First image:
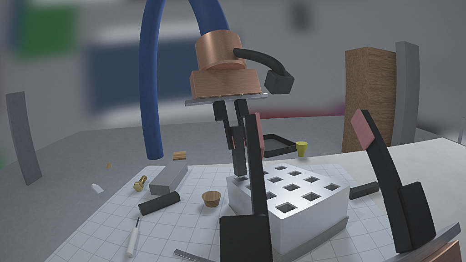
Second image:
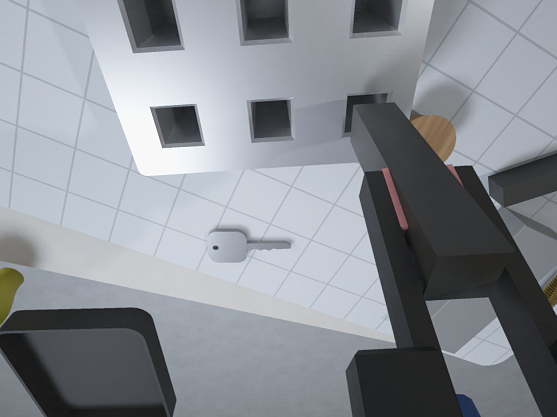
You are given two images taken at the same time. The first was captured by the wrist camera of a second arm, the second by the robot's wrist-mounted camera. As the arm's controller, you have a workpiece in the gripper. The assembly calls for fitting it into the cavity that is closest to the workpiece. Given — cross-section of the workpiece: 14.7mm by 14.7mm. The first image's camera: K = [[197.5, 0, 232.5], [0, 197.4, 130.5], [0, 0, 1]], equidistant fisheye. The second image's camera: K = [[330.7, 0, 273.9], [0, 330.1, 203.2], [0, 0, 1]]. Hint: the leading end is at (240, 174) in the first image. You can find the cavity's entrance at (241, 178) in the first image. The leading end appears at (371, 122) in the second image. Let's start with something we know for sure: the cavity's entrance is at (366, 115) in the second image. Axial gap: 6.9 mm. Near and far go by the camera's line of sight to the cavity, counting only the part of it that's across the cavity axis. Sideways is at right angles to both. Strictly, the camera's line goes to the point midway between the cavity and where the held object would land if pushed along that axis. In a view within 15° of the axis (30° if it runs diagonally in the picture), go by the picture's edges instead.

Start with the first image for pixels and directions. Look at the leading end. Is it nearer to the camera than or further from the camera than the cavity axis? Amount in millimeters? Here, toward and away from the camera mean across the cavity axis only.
Nearer, 0.2 mm
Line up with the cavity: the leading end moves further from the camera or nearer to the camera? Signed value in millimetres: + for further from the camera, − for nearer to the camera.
0.2
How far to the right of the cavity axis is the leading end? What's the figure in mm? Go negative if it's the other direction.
-0.2
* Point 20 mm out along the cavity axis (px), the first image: (239, 166)
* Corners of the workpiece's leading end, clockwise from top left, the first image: (234, 174), (242, 172), (247, 174), (238, 177)
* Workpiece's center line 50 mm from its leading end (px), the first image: (237, 142)
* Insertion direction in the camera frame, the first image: [0.10, 0.99, 0.12]
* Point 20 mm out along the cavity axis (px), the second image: (380, 139)
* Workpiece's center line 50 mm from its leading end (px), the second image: (421, 206)
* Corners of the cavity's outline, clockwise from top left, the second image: (348, 97), (388, 94), (382, 131), (344, 134)
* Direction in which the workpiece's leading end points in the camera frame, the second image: [-0.03, -0.62, 0.78]
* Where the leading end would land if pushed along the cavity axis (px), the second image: (366, 114)
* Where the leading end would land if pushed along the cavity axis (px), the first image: (241, 178)
